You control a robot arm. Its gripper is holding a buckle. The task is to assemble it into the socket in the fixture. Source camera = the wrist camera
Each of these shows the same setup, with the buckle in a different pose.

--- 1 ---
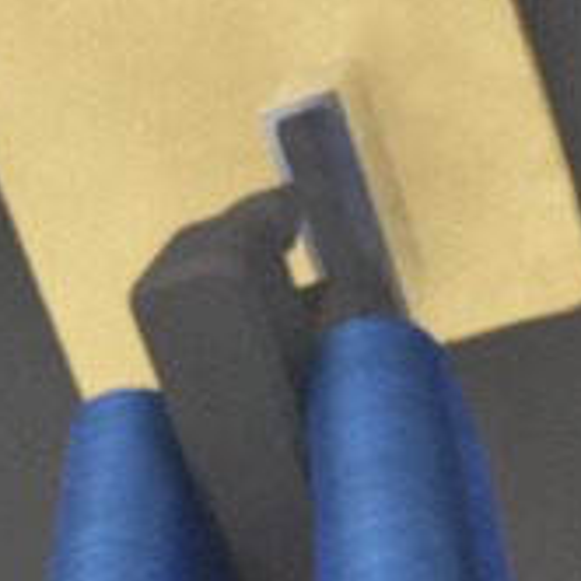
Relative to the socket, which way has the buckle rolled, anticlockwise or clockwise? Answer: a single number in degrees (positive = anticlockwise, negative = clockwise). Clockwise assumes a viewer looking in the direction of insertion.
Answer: 0

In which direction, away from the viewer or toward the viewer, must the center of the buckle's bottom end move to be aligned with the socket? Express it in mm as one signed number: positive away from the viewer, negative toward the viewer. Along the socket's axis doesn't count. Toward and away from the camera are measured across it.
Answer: 0.0

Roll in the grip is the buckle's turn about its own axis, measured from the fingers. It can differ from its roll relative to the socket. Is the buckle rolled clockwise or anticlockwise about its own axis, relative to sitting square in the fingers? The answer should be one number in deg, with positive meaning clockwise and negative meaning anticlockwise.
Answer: 0
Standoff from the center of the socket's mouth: 30.0 mm

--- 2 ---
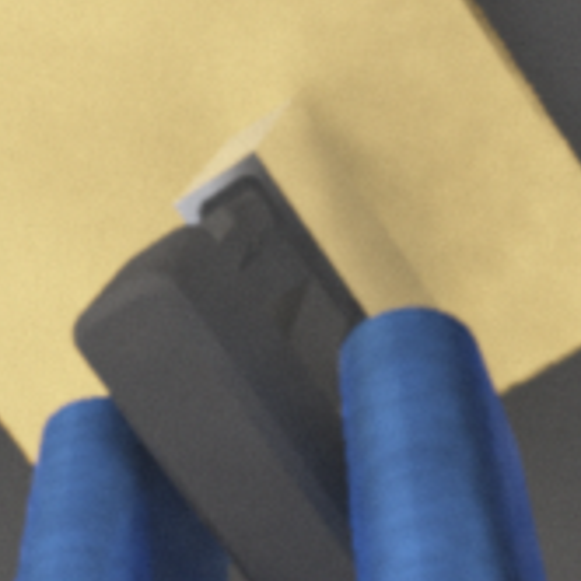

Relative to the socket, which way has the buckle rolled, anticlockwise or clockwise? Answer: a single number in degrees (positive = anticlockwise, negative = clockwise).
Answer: 0

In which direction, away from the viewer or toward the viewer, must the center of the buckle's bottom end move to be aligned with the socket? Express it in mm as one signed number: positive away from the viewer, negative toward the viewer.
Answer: 0.2

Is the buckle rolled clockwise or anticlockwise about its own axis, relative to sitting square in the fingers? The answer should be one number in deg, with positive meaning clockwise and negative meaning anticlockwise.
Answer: -16
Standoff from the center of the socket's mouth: 0.2 mm

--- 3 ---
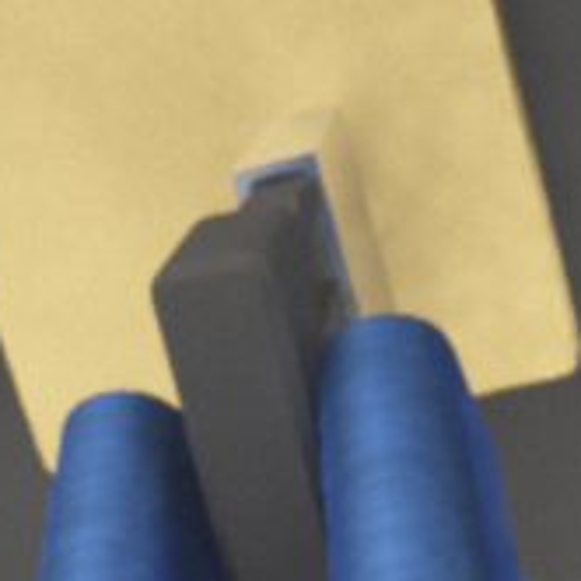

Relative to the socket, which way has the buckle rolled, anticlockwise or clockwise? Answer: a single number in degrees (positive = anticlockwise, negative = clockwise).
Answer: -2

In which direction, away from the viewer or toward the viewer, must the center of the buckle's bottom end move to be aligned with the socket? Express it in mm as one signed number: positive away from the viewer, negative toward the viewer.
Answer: 5.5

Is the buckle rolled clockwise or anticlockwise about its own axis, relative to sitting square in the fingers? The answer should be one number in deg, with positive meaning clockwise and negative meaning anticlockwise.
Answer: 5
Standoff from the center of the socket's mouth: 18.6 mm
